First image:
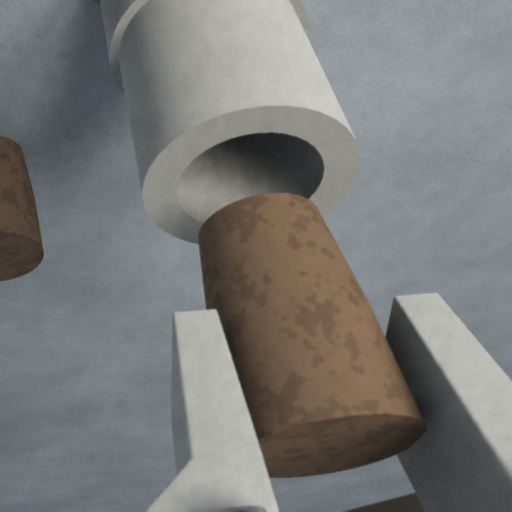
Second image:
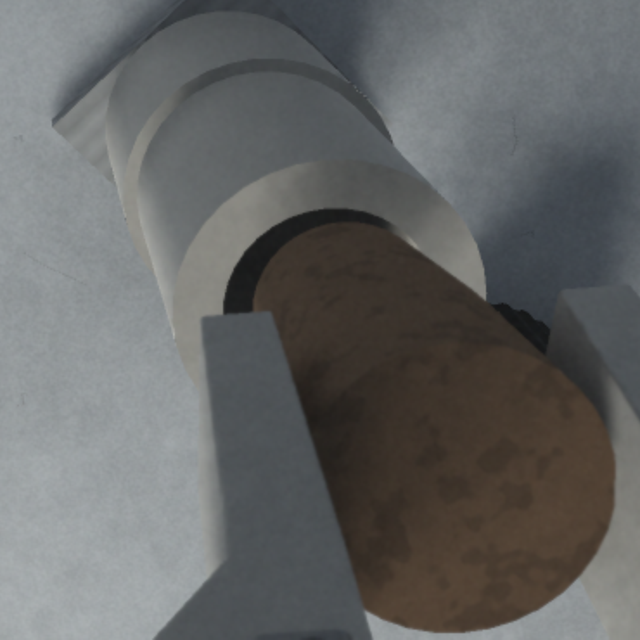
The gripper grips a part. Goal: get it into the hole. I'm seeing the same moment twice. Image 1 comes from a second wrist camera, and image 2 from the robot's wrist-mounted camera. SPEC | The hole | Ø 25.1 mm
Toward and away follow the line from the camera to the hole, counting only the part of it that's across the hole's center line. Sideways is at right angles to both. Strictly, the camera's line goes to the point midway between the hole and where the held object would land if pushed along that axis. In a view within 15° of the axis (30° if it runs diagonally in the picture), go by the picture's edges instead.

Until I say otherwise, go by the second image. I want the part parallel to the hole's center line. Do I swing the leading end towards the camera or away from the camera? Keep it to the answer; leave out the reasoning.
towards

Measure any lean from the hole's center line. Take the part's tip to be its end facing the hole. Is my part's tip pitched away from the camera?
Yes.

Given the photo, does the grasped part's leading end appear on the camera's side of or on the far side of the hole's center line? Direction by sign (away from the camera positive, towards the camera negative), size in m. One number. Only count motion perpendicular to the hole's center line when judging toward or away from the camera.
-0.003

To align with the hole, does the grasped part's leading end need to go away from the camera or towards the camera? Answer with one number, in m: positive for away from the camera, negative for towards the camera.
+0.003

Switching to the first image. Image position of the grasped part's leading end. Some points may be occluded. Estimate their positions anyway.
(258, 228)

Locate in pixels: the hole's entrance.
(249, 183)

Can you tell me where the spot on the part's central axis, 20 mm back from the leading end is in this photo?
(293, 340)

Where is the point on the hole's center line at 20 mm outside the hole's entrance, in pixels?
(281, 283)

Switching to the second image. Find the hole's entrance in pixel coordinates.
(329, 307)

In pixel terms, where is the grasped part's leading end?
(344, 309)

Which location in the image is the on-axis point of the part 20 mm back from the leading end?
(398, 397)

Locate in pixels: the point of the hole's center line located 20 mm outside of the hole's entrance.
(383, 401)

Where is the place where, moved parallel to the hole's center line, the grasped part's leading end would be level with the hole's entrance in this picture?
(327, 280)

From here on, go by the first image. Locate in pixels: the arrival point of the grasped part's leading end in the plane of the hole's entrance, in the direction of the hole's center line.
(248, 196)

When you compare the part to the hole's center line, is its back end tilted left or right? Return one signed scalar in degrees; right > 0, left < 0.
+1

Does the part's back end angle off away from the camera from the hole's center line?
yes

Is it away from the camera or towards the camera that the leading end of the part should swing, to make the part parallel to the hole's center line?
away
